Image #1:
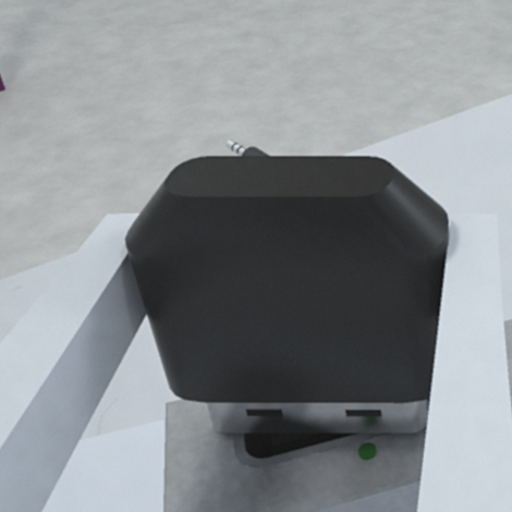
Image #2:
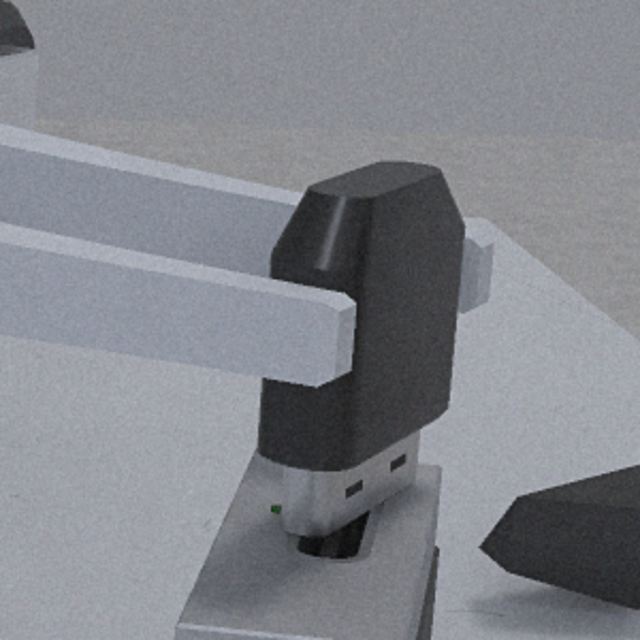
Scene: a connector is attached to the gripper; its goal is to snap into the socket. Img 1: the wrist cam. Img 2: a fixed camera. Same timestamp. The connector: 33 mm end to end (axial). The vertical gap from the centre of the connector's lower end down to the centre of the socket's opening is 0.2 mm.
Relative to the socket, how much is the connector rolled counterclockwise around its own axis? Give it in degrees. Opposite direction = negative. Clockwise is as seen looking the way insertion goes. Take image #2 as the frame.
-19
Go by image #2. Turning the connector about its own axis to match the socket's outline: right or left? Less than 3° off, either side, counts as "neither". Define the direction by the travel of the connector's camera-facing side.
right
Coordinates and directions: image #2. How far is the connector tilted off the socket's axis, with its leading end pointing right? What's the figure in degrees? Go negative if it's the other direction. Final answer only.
0
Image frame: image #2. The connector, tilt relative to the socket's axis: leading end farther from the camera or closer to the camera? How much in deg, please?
0°
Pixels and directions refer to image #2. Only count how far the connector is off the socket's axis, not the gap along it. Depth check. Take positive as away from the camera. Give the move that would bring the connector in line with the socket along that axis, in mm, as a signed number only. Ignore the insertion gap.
-3.9
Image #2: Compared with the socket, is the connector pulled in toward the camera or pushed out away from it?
Pushed out
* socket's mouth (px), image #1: (358, 412)
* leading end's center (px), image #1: (322, 415)
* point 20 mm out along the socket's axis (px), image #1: (339, 280)
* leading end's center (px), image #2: (349, 504)
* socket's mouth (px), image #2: (338, 517)
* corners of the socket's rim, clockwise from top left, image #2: (322, 476), (378, 482), (356, 561), (294, 555)
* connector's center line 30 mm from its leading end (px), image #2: (373, 212)
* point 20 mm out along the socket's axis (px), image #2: (354, 322)
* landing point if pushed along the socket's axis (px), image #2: (349, 505)
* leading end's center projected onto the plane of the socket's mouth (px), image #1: (322, 416)
